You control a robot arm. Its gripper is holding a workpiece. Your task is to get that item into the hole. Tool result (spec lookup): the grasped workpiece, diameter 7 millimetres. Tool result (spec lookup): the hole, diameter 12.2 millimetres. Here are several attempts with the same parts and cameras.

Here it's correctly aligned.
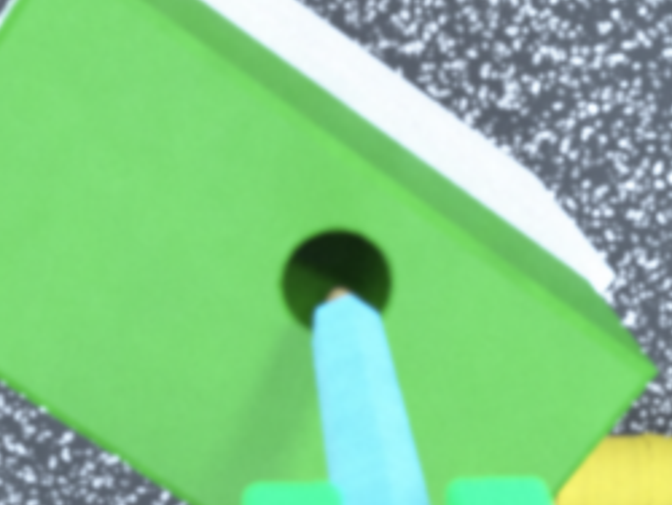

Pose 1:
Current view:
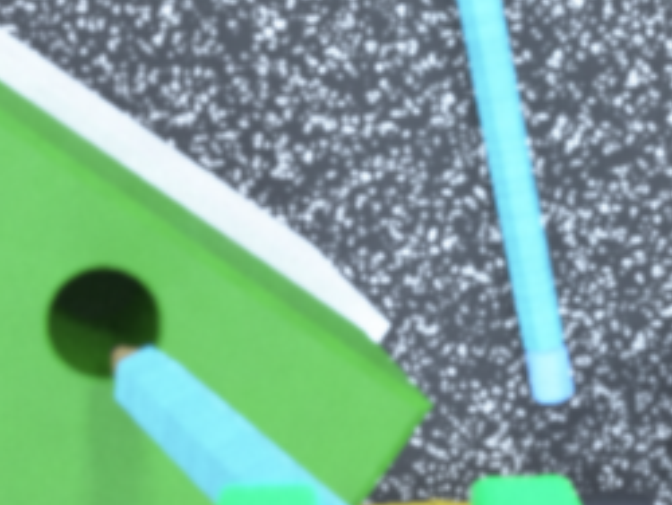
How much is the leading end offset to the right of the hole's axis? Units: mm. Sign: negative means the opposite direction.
1.0
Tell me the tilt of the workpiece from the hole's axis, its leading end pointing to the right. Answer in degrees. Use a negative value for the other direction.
-9
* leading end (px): (114, 350)

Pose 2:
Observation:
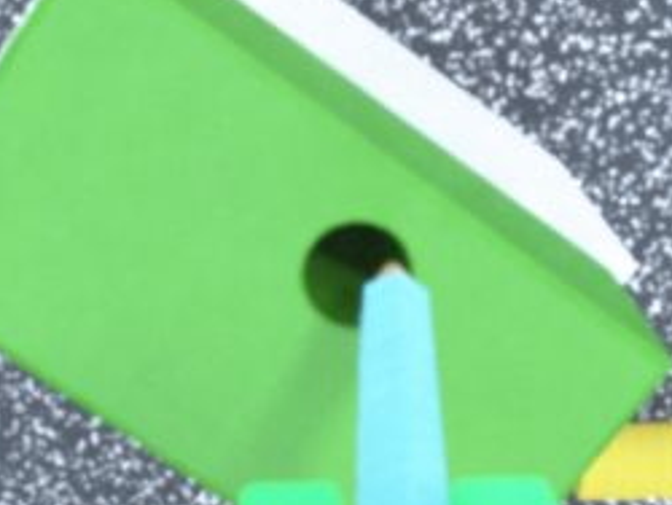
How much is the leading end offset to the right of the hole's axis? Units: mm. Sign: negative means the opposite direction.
3.5
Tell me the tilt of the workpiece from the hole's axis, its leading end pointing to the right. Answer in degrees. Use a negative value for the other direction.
2
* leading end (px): (392, 263)

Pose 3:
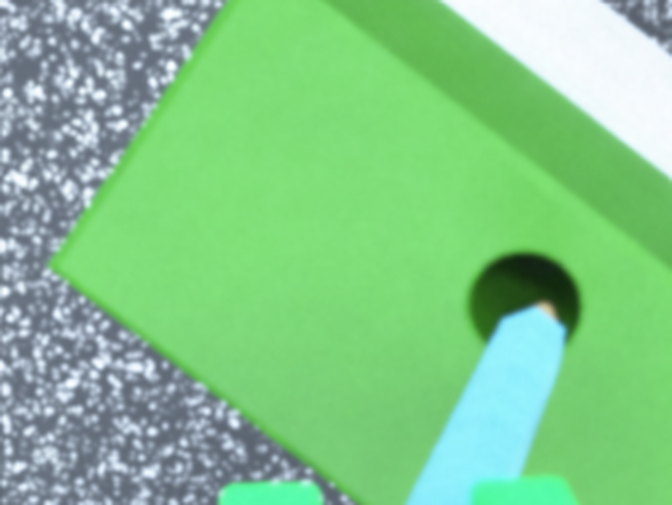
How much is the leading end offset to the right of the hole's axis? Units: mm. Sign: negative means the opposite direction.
2.2
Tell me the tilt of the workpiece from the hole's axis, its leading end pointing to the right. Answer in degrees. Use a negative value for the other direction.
1
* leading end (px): (547, 305)

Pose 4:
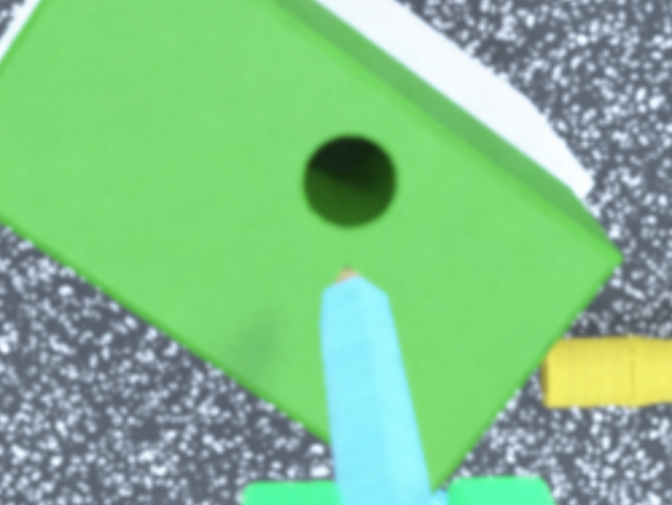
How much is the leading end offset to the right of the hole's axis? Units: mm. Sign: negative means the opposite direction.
-2.2
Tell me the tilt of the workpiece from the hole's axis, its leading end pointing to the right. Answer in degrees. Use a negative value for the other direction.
0
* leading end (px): (346, 269)

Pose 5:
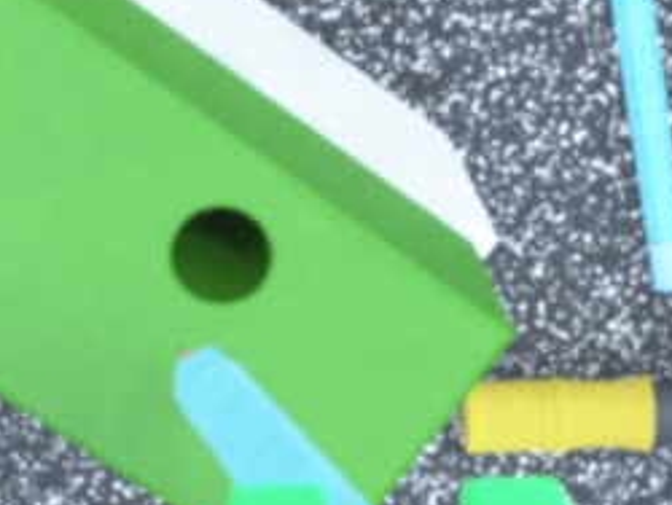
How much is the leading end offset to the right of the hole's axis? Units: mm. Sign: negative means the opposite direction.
-3.7
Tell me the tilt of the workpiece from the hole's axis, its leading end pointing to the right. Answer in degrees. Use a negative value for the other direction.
-10
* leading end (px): (181, 350)

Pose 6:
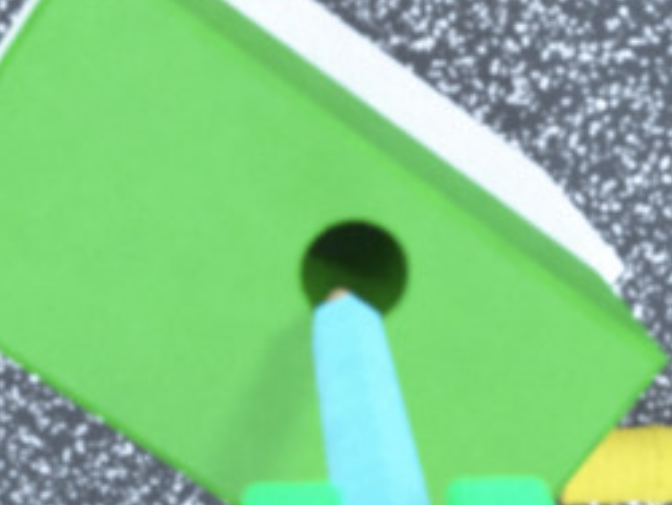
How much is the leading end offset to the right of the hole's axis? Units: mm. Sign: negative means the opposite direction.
-2.2
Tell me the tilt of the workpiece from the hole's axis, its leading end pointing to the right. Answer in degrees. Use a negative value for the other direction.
0
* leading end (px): (338, 290)

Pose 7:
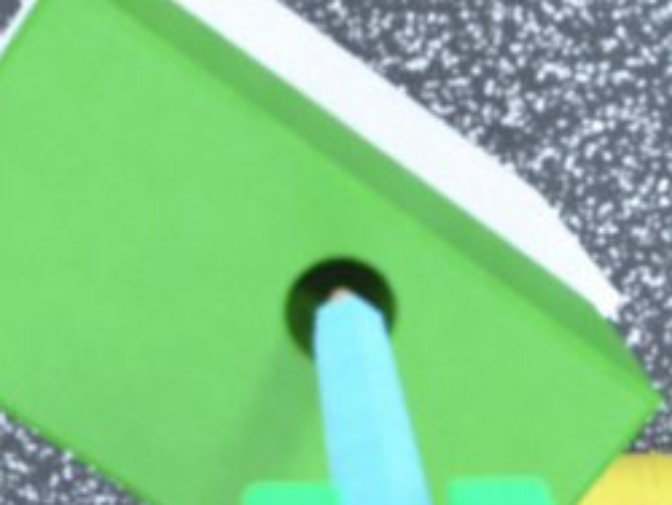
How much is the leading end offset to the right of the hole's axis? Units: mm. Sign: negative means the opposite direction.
-0.1
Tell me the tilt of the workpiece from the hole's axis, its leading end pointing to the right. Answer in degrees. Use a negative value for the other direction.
0
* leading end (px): (340, 290)
